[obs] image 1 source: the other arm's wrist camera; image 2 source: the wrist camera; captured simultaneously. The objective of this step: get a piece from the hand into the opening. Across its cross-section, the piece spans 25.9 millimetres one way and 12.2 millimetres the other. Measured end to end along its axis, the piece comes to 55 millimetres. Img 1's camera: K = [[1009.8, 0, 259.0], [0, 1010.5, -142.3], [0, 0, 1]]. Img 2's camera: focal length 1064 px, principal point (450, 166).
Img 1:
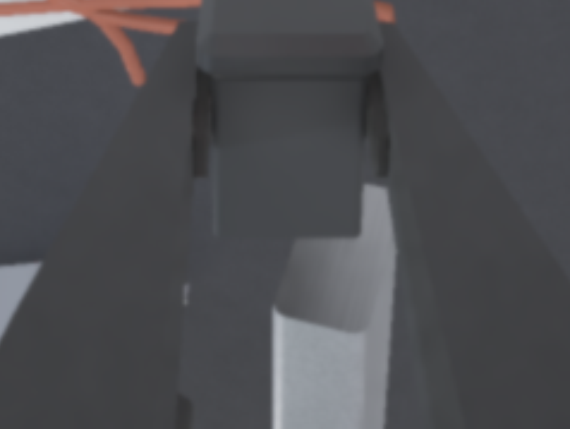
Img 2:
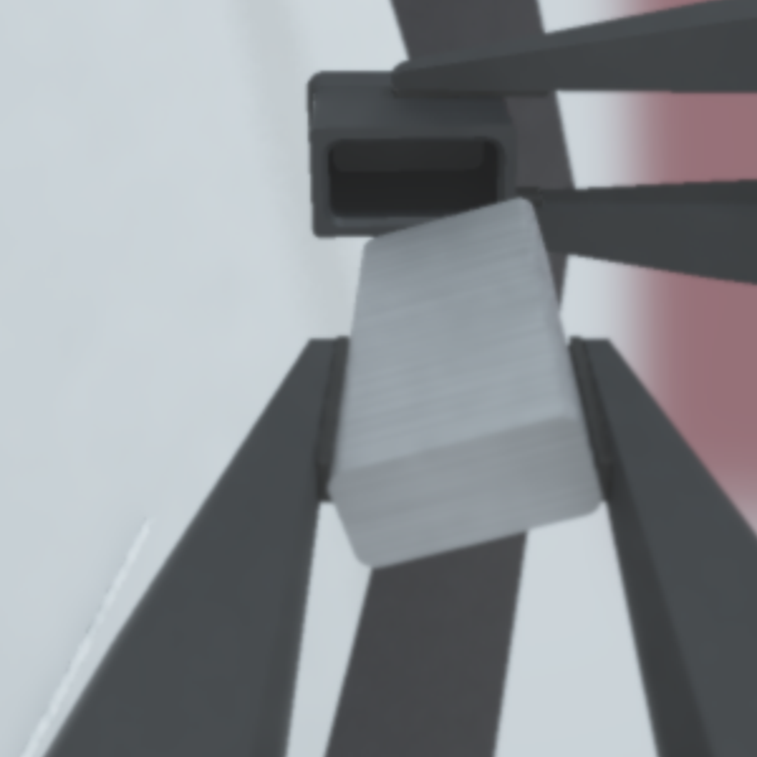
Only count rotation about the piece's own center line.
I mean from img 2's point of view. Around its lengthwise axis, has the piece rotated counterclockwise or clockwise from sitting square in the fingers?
counterclockwise

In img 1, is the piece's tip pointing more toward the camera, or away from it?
toward

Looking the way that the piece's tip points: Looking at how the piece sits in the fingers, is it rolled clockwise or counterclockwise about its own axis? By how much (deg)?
counterclockwise, 17 degrees

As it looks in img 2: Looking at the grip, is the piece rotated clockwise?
no
